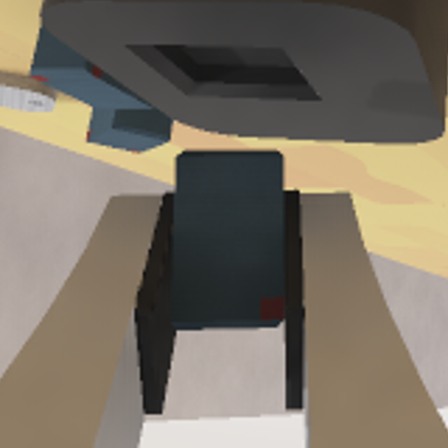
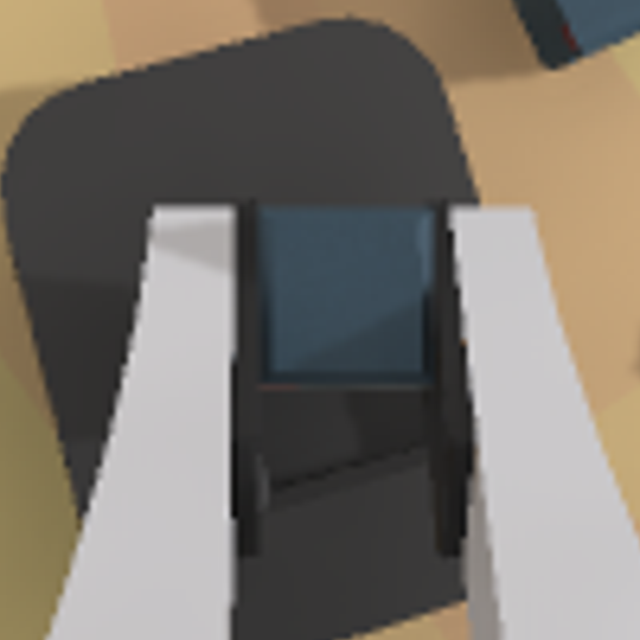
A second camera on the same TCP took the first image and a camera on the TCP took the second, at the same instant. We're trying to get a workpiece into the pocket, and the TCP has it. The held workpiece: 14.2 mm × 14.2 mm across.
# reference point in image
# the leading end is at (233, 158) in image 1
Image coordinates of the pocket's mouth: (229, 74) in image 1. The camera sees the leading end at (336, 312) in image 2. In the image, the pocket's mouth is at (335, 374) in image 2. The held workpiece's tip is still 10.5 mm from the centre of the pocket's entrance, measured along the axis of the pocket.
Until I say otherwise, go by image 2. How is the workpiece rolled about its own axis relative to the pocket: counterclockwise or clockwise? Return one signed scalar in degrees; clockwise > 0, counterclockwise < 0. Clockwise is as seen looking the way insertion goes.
16
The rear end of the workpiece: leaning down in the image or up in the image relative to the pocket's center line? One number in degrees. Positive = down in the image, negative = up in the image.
-1
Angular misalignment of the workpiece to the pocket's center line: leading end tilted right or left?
right
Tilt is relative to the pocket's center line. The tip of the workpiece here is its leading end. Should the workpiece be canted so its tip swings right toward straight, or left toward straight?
Left
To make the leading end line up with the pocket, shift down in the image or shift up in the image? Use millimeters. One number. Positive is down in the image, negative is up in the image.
5.6
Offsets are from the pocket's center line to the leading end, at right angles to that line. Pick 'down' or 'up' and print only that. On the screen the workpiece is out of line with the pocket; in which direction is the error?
up
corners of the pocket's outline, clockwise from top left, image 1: (140, 49), (273, 52), (309, 97), (193, 93)
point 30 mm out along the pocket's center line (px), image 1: (195, 298)
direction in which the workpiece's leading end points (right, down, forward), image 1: [-0.02, -0.96, 0.27]
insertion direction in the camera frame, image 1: [0.10, -0.95, 0.29]
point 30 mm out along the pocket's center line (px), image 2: (395, 372)
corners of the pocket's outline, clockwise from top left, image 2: (223, 310), (395, 260), (448, 438), (273, 493)
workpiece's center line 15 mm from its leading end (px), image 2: (342, 301)
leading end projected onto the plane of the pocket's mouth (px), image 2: (318, 316)
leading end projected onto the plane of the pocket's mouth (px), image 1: (243, 88)
